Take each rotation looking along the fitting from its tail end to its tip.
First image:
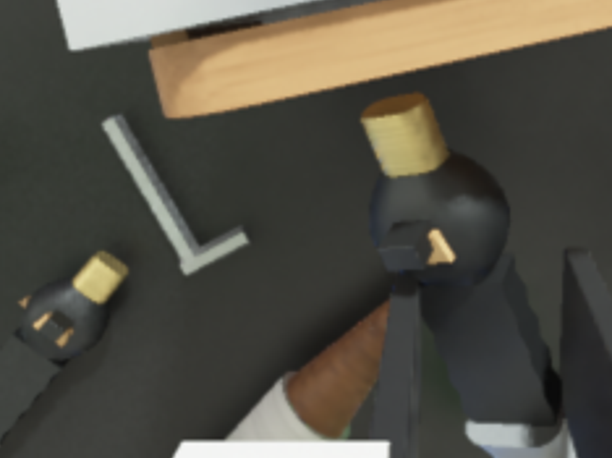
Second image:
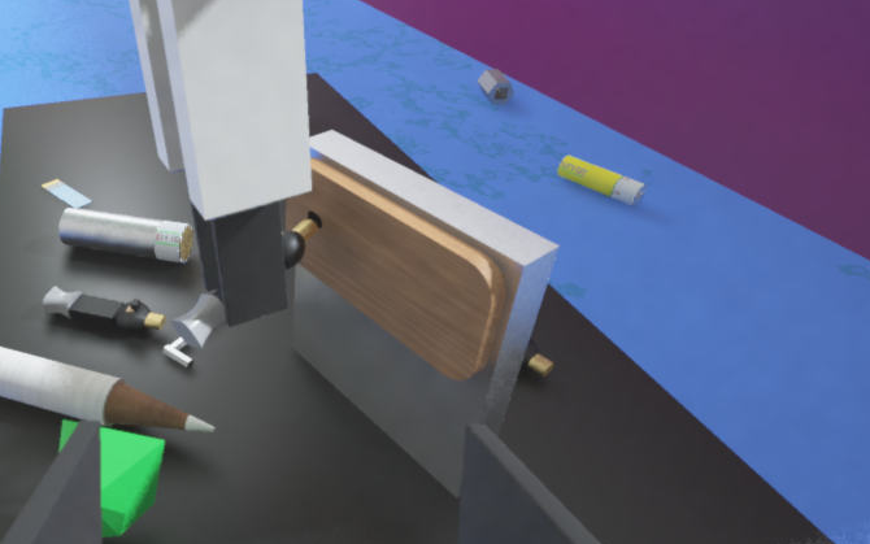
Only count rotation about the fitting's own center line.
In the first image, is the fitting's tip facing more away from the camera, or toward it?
toward

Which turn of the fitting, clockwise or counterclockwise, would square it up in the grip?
clockwise

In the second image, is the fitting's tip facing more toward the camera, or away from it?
away
